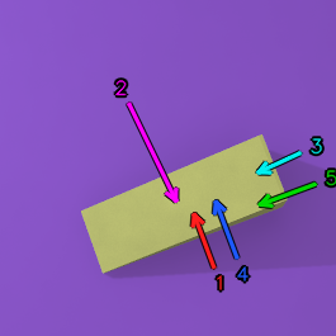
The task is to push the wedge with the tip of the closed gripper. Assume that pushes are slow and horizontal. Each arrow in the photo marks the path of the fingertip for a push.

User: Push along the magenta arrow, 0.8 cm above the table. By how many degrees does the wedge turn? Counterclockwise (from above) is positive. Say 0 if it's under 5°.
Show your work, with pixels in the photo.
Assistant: The push goes from (129, 104) to (175, 200).
In the photo, it goes mostly down.
The center of mass is at (206, 197).
The push's line passes left of the center of mass.
Pushing down, left of the center of mass, turns it counterclockwise.
Answer: 17
